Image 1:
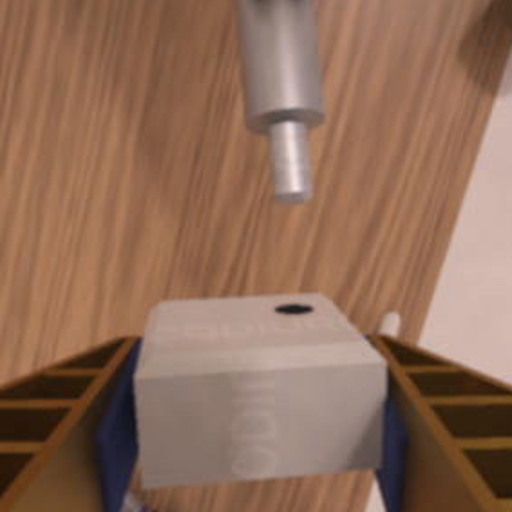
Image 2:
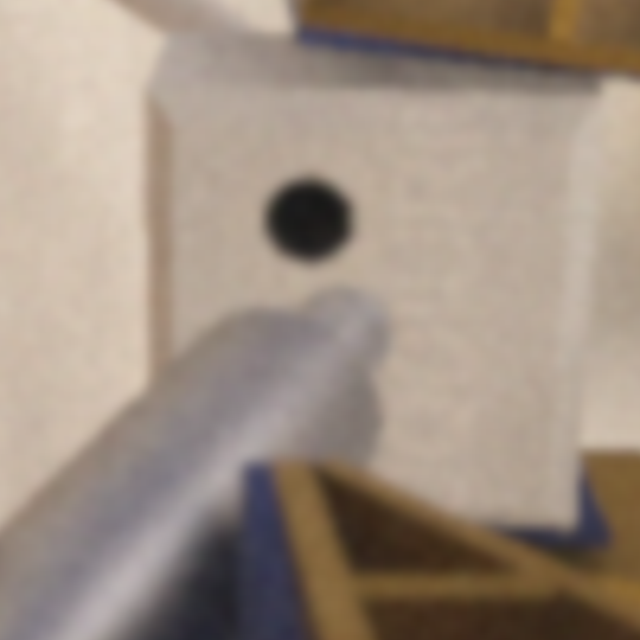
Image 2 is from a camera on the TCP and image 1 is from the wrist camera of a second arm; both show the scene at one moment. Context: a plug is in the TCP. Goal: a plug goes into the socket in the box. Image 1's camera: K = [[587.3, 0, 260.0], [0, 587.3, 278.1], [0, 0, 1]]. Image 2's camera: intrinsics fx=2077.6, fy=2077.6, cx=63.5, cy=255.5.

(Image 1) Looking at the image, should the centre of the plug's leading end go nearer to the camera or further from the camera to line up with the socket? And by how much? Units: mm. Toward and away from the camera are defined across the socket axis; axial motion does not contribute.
3 mm further

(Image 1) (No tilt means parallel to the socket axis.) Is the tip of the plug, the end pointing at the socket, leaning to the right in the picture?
Yes

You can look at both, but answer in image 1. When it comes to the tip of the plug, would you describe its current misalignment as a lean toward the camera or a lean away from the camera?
Toward

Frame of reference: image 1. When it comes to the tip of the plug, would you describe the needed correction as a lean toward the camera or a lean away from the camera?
Away
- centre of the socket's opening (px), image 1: x=293, y=309
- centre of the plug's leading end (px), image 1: x=292, y=202
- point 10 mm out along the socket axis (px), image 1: x=293, y=241
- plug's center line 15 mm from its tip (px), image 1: x=282, y=94
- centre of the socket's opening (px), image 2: x=309, y=220
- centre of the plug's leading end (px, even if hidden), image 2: x=352, y=325
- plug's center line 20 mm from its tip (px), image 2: x=212, y=481
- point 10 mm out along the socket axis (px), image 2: x=300, y=276
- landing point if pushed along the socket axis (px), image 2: x=360, y=230
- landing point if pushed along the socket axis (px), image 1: x=293, y=315
